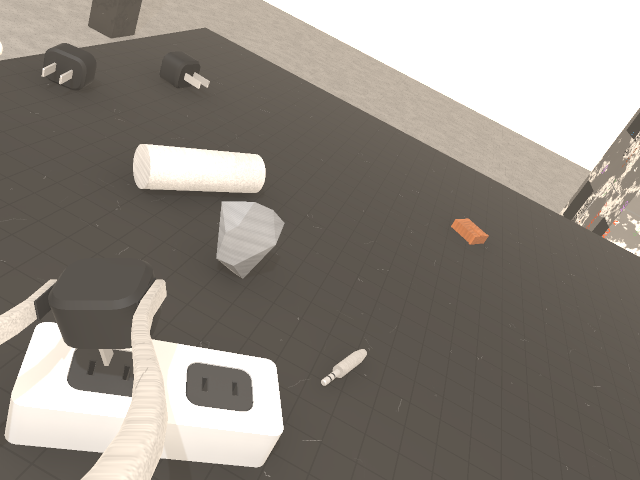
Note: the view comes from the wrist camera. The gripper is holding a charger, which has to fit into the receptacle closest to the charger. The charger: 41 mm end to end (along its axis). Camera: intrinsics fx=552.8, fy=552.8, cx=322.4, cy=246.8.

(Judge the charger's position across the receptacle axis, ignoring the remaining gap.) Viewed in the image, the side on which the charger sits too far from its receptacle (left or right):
Right

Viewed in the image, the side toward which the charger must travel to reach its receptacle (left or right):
Left

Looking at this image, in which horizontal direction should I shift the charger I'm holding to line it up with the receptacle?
To the left.

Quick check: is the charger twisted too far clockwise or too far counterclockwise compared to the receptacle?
clockwise

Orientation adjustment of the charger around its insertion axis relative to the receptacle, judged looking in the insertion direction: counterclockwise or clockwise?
counterclockwise

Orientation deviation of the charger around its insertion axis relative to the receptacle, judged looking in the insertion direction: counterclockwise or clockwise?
clockwise

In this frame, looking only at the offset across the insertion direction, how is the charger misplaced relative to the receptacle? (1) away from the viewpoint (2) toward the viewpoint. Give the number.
1

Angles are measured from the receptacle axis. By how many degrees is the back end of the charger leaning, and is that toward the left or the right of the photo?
23°, toward the left.

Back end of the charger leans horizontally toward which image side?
Left

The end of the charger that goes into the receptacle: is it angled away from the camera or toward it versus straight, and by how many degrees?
Away from the camera, 2°

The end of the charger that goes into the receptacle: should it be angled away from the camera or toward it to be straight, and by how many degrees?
Toward the camera, 2°
